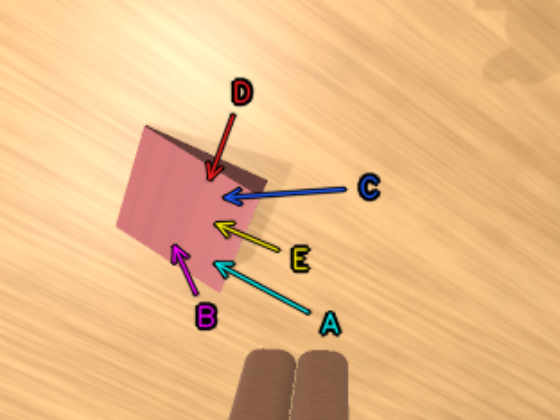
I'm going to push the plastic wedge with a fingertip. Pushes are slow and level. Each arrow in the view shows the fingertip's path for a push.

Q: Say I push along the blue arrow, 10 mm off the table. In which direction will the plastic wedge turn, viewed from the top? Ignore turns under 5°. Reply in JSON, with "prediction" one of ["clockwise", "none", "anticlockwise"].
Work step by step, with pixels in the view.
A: The push goes from (344, 189) to (225, 197).
In the view, it goes mostly left.
The center of mass is at (202, 215).
The push's line passes above the center of mass.
Pushing left, above the center of mass, turns it counterclockwise.
Answer: {"prediction": "anticlockwise"}
